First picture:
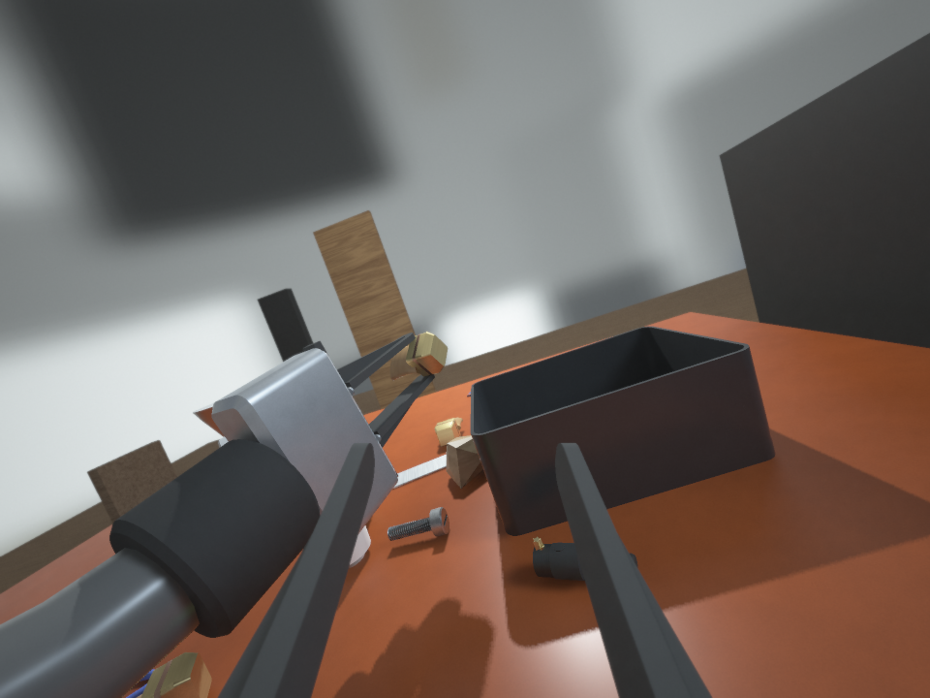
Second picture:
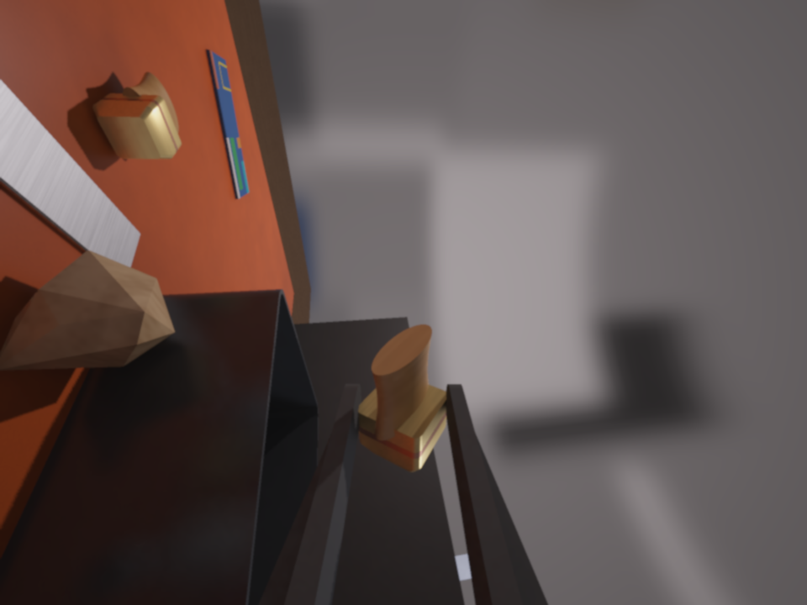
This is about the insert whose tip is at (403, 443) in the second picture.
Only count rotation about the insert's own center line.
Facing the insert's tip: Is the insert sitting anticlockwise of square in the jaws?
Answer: yes
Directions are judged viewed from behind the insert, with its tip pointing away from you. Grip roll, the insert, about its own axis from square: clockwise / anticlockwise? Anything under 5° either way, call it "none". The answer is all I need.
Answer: clockwise
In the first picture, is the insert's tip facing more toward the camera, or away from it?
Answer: toward
